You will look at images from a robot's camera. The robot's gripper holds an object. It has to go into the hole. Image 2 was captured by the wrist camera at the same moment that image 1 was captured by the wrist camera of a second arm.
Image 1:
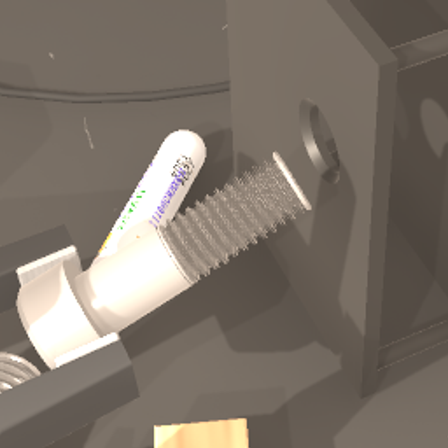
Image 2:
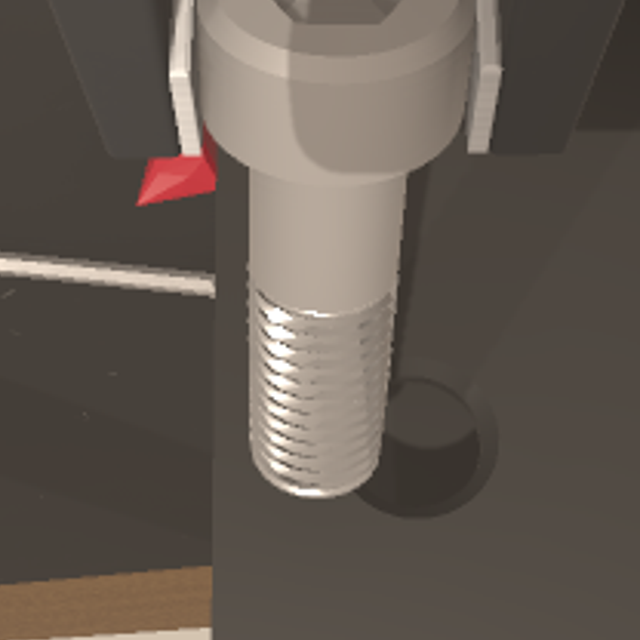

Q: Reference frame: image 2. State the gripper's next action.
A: Tilt the object's back end 22 degrees towards the camera, pivoting on its tip. Move the object 12 mm right and 7 mm away from the camera. Then push it straight in.
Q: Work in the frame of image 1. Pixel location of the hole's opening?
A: (318, 141)
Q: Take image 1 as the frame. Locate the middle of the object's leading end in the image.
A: (294, 179)
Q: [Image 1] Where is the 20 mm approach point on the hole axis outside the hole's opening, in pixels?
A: (242, 168)
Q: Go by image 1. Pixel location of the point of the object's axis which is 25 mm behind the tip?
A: (200, 238)
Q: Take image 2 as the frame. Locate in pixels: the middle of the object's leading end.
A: (315, 448)
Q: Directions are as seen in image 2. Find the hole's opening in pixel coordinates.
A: (414, 436)
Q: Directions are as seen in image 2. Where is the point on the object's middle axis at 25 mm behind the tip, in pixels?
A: (321, 305)
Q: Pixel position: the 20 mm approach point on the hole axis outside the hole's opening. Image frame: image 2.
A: (425, 387)
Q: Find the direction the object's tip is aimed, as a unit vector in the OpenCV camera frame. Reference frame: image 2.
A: [0.04, 0.69, 0.72]
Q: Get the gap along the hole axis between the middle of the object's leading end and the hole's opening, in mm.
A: 13
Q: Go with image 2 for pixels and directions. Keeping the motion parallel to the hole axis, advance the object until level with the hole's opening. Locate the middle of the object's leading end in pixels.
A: (314, 475)
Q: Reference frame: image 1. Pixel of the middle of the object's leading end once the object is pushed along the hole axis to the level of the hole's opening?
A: (344, 161)
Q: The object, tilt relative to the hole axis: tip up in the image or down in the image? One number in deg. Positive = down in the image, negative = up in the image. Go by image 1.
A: -12
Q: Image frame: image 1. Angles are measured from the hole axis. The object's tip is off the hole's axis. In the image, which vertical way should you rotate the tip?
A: Down
